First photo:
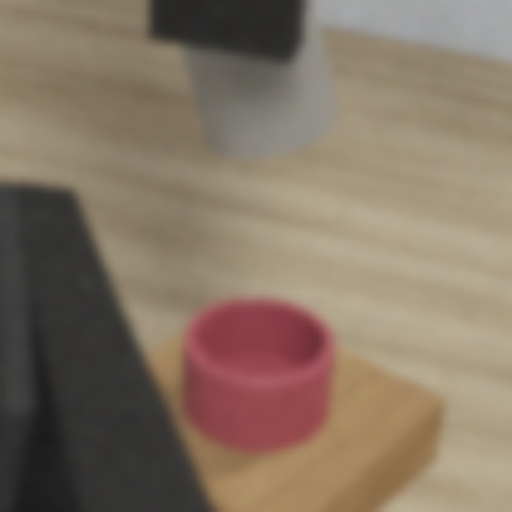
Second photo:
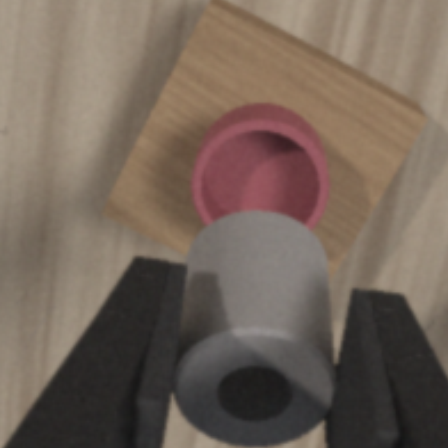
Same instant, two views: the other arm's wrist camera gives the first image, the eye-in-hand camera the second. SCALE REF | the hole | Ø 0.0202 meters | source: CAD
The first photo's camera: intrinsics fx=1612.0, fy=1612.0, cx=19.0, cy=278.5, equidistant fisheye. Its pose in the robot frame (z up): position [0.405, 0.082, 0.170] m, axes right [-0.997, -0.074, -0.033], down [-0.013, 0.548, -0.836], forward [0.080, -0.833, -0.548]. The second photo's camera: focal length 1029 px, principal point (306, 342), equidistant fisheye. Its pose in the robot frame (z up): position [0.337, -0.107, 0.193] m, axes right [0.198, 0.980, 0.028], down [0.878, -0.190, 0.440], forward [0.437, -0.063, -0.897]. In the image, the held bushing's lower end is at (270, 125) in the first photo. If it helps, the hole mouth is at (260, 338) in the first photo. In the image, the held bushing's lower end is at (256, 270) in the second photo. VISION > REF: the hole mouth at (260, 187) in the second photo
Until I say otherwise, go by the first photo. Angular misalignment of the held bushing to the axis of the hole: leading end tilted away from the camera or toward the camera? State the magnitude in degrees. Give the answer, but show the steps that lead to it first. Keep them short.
Leading end at (270, 125)
10 mm back along its center line: (255, 62)
If it were straight, that would be at (273, 61)
The difference has a component of 0.8 px away from the camera
At about 3.08 px/mm, that's 0.8 / 3.08 = 0.3 mm
Its back end leans asin(0.3 / 10) = 2° that way, so its leading end points toward the camera
Answer: toward, 2°
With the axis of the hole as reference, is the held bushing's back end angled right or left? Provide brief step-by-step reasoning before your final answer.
Leading end at (270, 125)
10 mm back along its center line: (255, 62)
If it were straight, that would be at (273, 61)
The difference has a component of 17.6 px left
At about 7.18 px/mm, that's 17.6 / 7.18 = 2.5 mm
Its back end leans asin(2.5 / 10) = 14° that way, so its leading end points right
Answer: left
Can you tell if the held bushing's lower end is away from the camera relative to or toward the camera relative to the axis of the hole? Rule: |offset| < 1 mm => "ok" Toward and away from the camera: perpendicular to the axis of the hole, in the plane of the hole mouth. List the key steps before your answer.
The first photo: leading end at (270, 125), hole at (260, 338)
The second photo: leading end at (256, 270), hole at (260, 187)
Let g be the gap along the axis, d the offset away from the first photo's camera, and s the offset to the right in the first photo
s ≈ -0.2 mm
In the first photo it looks 30.1 mm out along the axis: 0.82 g + 0.58 d = 30.1
In the second photo it looks 0.0 mm across the axis (right is positive): -0.98 d - 0.17 s = 0.0
Solving: g = 36.7 mm, d = 0.0 mm
Answer: ok
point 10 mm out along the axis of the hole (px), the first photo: (263, 283)
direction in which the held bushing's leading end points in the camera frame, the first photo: [0.27, 0.84, 0.47]
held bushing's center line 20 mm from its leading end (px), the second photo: (254, 368)
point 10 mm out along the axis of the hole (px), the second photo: (259, 206)
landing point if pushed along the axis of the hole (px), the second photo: (260, 189)
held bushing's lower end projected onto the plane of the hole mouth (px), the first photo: (258, 337)
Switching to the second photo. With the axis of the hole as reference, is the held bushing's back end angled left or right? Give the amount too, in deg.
right, 1°
